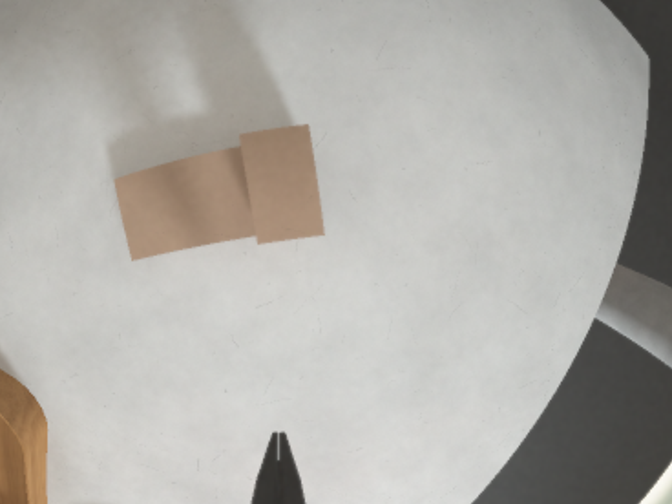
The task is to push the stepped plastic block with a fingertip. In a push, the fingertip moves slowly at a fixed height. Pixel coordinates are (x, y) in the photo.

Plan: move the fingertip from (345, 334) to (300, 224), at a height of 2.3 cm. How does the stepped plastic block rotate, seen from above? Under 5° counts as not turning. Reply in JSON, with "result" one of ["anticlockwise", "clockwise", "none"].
{"result": "anticlockwise"}

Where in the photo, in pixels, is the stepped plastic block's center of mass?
(238, 192)
